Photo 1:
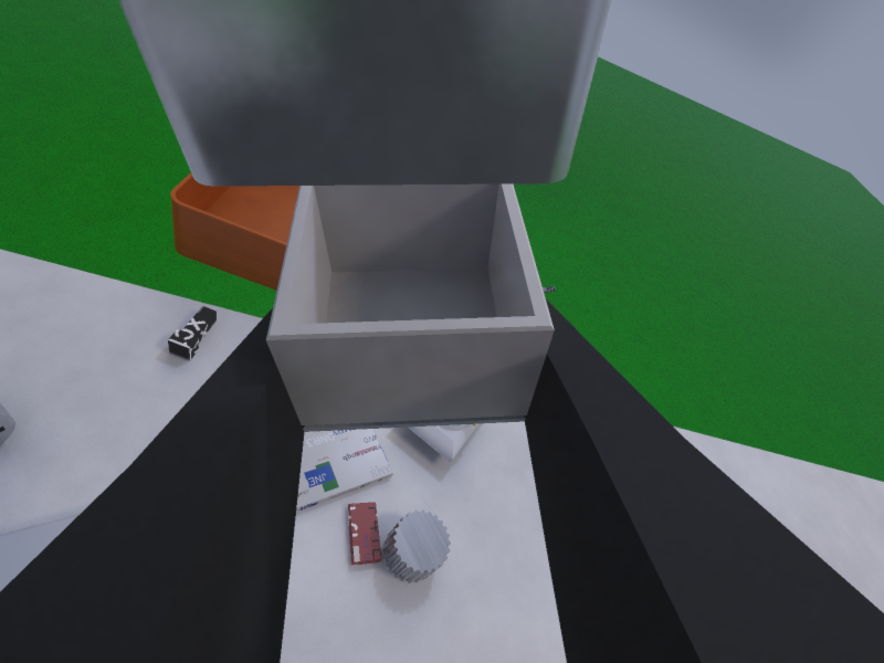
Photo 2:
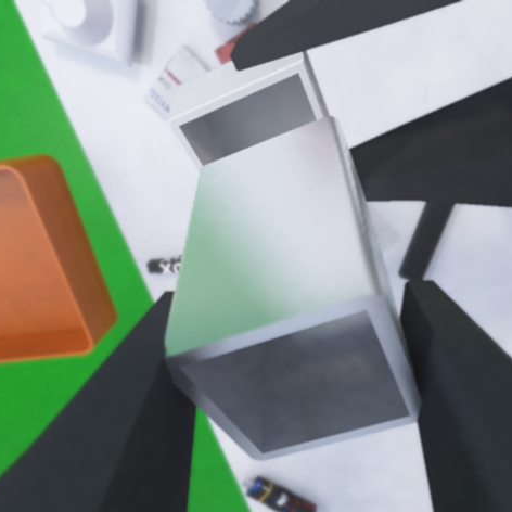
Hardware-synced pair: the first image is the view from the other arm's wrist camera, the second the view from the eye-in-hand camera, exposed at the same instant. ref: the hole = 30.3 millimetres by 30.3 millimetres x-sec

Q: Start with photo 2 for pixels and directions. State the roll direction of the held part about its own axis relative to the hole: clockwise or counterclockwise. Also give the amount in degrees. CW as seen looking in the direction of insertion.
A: Clockwise, 1°

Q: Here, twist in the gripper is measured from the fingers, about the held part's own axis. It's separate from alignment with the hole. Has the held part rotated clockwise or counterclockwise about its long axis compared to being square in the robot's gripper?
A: Counterclockwise

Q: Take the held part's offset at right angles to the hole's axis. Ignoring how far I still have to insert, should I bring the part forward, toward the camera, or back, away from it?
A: I should bring it back.

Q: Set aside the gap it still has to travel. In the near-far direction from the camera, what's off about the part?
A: It's too near the camera.

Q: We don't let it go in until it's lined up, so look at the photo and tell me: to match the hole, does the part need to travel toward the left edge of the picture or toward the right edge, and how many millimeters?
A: Toward the left edge, 5.9 mm

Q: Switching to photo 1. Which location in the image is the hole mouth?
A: [409, 239]

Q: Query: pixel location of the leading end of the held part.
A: [387, 97]

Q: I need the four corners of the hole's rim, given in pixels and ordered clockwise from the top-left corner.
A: [312, 180], [499, 177], [535, 316], [285, 324]

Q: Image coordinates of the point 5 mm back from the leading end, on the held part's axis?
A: [384, 40]

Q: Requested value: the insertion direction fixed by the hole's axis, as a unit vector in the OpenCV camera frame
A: [-0.03, 0.64, 0.77]

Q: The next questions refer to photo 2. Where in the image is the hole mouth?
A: [265, 158]

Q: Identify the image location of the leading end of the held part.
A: [292, 204]

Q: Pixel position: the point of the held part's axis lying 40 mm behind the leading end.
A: [302, 343]

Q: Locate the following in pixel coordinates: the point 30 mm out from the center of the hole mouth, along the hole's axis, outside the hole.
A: [265, 228]

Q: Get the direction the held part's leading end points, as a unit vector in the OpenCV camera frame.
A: [-0.07, -0.72, 0.69]

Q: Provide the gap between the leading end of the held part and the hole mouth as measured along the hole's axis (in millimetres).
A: 22.4 mm

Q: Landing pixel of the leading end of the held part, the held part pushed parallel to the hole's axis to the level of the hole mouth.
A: [289, 156]

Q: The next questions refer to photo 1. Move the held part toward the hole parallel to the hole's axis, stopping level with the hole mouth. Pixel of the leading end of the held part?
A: [398, 267]
